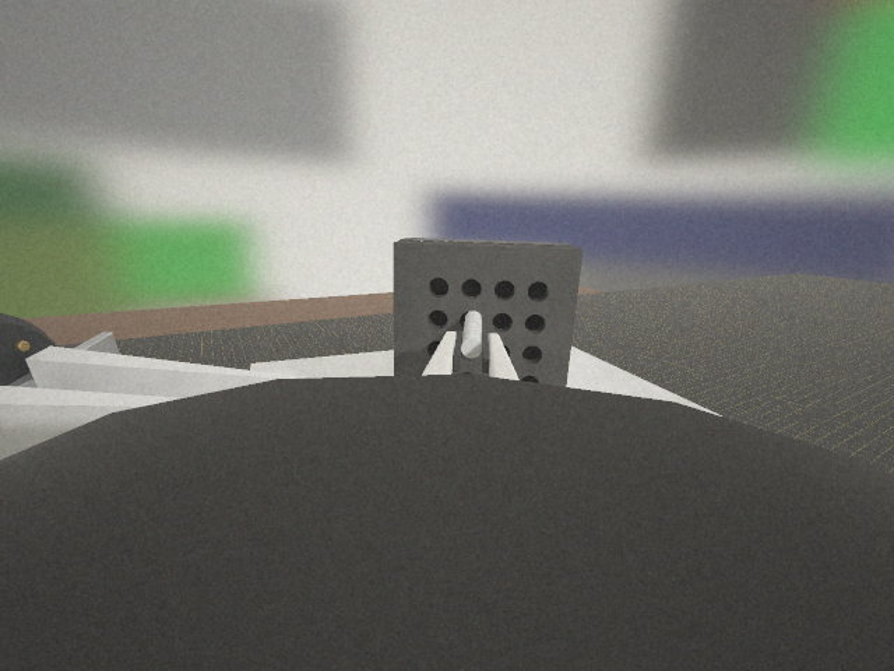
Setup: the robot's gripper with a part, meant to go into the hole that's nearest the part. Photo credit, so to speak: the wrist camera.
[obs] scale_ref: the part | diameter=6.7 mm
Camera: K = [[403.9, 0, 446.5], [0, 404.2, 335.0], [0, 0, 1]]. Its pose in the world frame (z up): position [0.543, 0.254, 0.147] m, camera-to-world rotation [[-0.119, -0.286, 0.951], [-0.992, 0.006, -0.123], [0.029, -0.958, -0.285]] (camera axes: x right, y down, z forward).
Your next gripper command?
Move the part 1.4 mm to the left and 1.2 mm toward the bottom of the picture. Then slide it straight in.

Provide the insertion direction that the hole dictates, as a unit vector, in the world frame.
[0.98, -0.19, 0.00]

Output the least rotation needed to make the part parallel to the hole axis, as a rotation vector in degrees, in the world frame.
[0, 1, 0]

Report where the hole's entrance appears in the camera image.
[469, 321]

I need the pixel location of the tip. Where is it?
[473, 318]

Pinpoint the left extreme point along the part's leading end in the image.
[465, 318]

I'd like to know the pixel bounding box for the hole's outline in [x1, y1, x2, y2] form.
[459, 311, 479, 330]

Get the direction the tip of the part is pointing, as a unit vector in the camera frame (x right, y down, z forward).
[0.08, -0.29, 0.95]

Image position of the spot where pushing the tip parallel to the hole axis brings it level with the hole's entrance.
[473, 318]
